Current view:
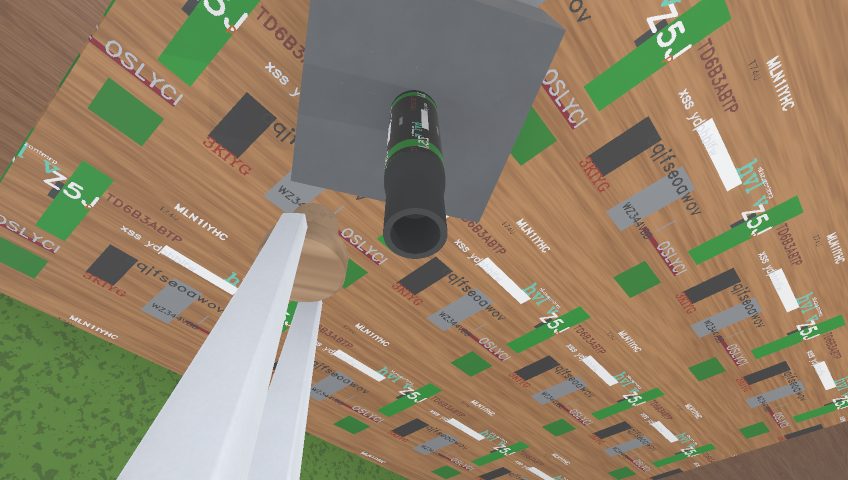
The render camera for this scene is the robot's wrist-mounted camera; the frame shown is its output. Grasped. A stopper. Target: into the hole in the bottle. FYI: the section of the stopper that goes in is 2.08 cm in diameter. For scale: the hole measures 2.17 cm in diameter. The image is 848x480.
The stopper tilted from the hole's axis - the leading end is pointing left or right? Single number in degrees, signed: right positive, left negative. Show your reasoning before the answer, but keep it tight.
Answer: Leading end at (315, 221)
20 mm back along its center line: (304, 257)
If it were straight, that would be at (304, 257)
The difference has a component of 0.5 px left
At about 3.06 px/mm, that's 0.5 / 3.06 = 0.2 mm
Its rear end leans asin(0.2 / 20) = 1° that way, so its leading end points right
Final answer: +1
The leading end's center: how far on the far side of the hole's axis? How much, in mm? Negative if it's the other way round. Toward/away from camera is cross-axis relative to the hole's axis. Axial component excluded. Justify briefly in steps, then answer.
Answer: Leading end at (315, 221), hole at (415, 234)
Gap along the axis ≈ 15.9 mm
Pushed straight in, it lands at (322, 198)
Its miss has a component of 24.2 px to the near side
Scale that way ≈ 1.94 px/mm
Offset = 24.2 / 1.94 = 12.5 mm
Final answer: -12.5
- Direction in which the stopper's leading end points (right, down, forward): [-0.01, -0.63, 0.77]
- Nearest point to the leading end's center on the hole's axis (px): (415, 259)
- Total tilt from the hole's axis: 1°
